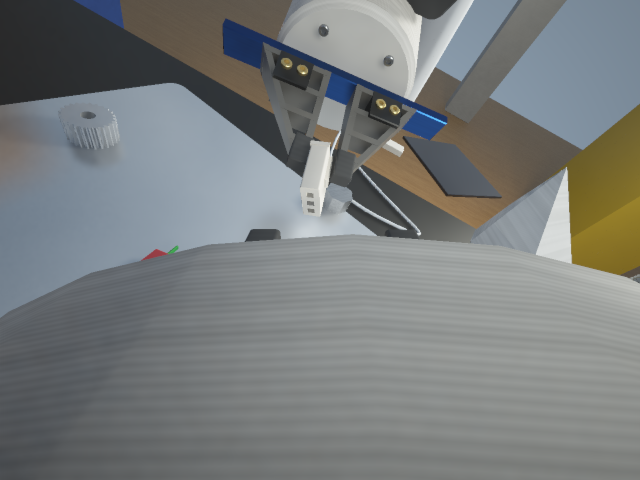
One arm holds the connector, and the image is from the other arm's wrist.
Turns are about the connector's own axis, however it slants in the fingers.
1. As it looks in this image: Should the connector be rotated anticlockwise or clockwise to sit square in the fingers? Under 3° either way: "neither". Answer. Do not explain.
clockwise
